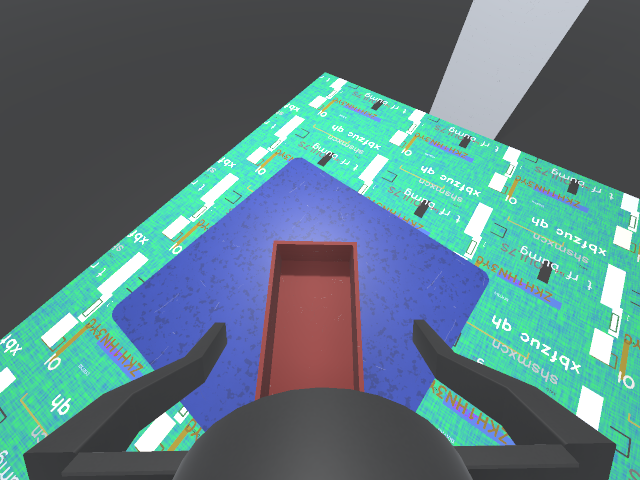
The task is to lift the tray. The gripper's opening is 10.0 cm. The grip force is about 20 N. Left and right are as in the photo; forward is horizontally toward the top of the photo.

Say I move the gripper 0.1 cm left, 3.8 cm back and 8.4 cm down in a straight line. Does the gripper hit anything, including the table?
No.
